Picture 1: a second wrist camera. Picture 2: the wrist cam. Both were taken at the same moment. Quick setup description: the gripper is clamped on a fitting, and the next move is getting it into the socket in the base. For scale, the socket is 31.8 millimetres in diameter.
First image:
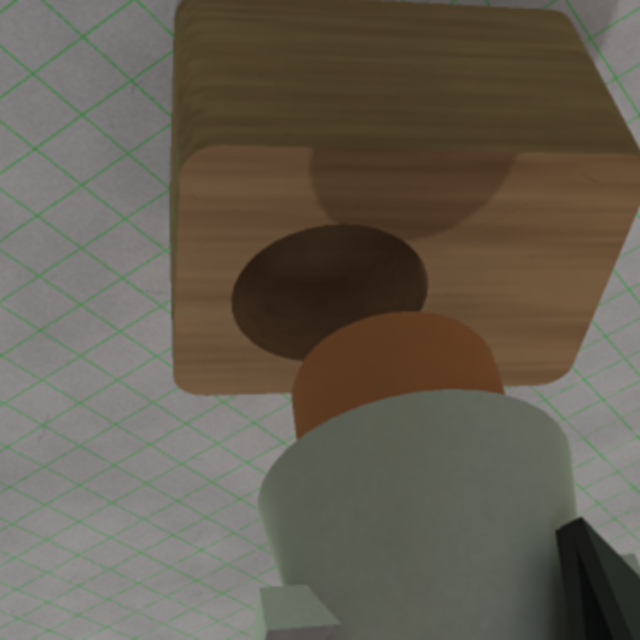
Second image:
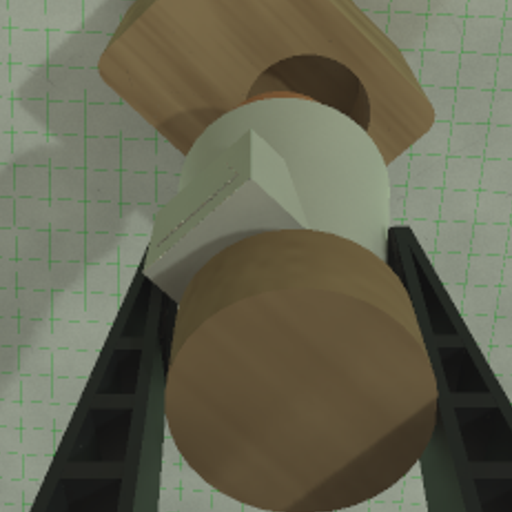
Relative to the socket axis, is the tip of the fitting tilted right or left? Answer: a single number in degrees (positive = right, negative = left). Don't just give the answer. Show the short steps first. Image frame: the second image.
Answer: Tip at (280, 150)
50 mm back along its center line: (292, 301)
If it were straight, that would be at (292, 301)
The difference has a component of 0.0 px right
At about 6.37 px/mm, that's 0.0 / 6.37 = 0.0 mm
Its rear end leans asin(0.0 / 50) = 0° that way
=> 0

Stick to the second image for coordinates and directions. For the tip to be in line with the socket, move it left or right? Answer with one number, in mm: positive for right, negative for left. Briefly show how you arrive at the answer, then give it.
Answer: Tip at (280, 150), socket at (306, 114)
Gap along the axis ≈ 20.8 mm
Pushed straight in, it lands at (276, 111)
Its miss has a component of 29.5 px left
Scale that way ≈ 3.98 px/mm
Offset = 29.5 / 3.98 = 7.4 mm
=> 7.4

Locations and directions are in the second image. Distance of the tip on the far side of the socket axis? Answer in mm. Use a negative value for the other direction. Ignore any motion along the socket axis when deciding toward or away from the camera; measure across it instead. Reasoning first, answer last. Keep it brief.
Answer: The second image: tip at (280, 150), socket at (306, 114)
The first image: tip at (392, 377), socket at (331, 297)
Let g be the gap along the axis, d the offset away from the second image's camera, and s the offset to the right in the second image
s ≈ -7.4 mm
In the second image it looks 6.9 mm out along the axis: 0.42 g + 0.91 d + 0.04 s = 6.9
In the first image it looks 13.0 mm out along the axis: 0.73 g - 0.52 d + 0.43 s = 13.0
Solving: g = 20.9 mm, d = -1.7 mm
=> -1.7
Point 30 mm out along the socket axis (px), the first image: (357, 452)
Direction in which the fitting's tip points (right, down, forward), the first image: [-0.16, -0.68, 0.71]
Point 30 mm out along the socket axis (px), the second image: (317, 174)
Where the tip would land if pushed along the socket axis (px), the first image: (371, 275)
